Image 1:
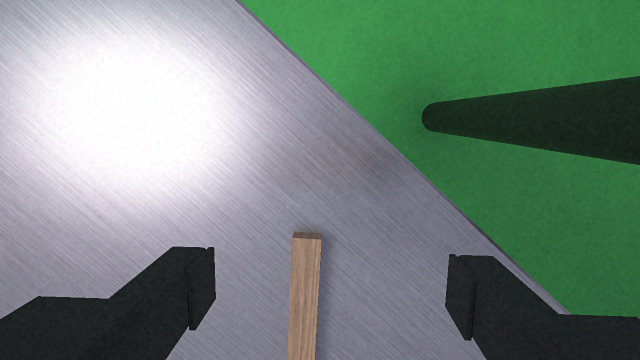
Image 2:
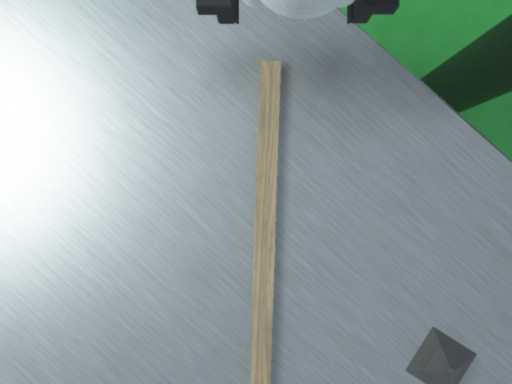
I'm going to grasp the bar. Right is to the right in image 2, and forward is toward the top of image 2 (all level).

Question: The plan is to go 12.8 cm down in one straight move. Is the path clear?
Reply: No
